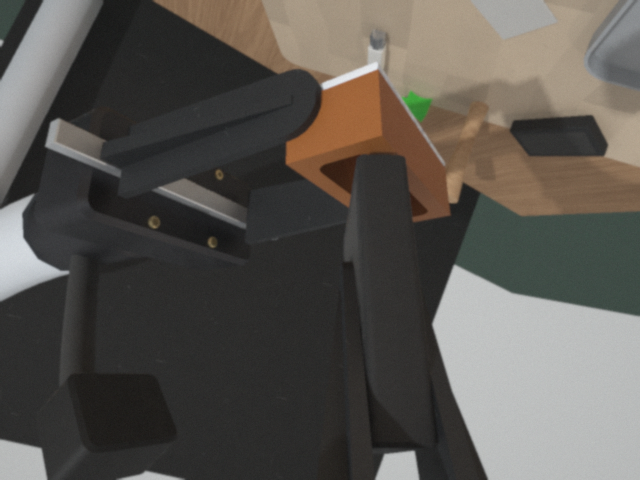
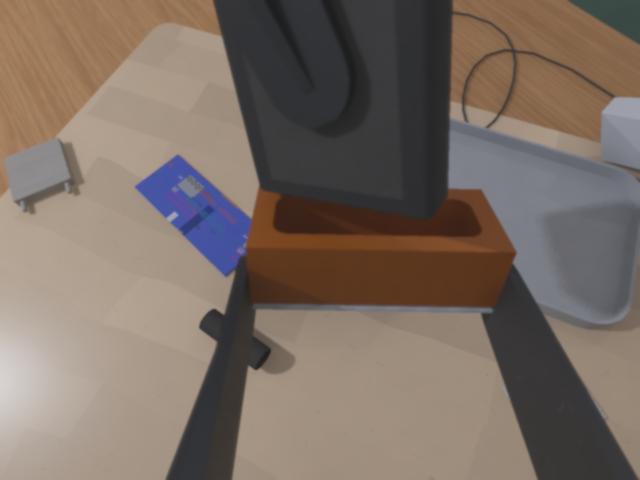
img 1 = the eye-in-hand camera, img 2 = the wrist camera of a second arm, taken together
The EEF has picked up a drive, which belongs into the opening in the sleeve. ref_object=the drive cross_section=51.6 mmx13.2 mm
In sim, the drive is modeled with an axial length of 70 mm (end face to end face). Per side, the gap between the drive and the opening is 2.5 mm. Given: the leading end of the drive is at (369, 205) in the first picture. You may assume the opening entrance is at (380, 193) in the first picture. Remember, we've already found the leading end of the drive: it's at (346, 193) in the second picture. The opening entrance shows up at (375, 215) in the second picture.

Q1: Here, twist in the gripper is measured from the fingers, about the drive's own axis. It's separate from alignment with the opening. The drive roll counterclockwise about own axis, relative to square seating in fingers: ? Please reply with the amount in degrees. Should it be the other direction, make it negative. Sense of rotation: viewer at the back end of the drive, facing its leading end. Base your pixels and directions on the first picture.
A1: -1
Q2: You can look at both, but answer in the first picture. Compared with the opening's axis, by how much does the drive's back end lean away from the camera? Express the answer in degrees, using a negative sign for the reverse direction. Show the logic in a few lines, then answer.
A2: If it were straight, the drive would be seen about 68° from end-on
It's seen about 57° from end-on
Its back end leans 68 - 57 = 11° toward the camera, so its leading end points away from the camera
=> -11
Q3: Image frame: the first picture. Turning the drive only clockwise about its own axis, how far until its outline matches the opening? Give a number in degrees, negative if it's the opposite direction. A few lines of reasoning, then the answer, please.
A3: Across its leading end, its midline runs from (351, 204) to (387, 205)
Matched to the opening, that would run from (353, 209) to (385, 200)
So it's rolled about 32° clockwise
=> -32
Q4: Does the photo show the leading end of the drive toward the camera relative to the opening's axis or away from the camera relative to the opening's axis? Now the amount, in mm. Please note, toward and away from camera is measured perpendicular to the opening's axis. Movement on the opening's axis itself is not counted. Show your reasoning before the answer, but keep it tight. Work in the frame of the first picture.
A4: The first picture: leading end at (369, 205), opening at (380, 193)
The second picture: leading end at (346, 193), opening at (375, 215)
Let g be the gap along the axis, d the offset away from the first picture's camera, and s the offset to the right in the first picture
s ≈ -3.7 mm
In the first picture it looks 3.4 mm out along the axis: 0.92 g + 0.4 d + 0.01 s = 3.4
In the second picture it looks -8.4 mm across the axis (right is positive): 0.98 d + 0.22 s = -8.4
Solving: g = 7.1 mm, d = -7.7 mm
=> 7.7 mm toward
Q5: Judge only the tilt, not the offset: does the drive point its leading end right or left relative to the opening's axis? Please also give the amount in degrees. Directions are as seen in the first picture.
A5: 1 deg left
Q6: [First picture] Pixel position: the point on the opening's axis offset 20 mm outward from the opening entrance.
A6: (383, 249)
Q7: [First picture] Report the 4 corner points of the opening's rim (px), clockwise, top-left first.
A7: (313, 167), (370, 151), (430, 213), (386, 222)
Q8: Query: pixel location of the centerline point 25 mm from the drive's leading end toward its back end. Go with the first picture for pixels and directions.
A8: (373, 277)
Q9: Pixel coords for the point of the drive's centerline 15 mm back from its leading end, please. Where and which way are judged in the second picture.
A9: (339, 140)
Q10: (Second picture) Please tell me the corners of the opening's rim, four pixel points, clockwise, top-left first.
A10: (276, 195), (467, 199), (486, 237), (271, 233)
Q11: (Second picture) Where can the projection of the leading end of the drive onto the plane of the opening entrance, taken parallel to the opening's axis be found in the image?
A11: (344, 215)
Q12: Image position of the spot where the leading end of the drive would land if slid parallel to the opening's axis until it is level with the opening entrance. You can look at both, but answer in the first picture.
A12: (368, 184)
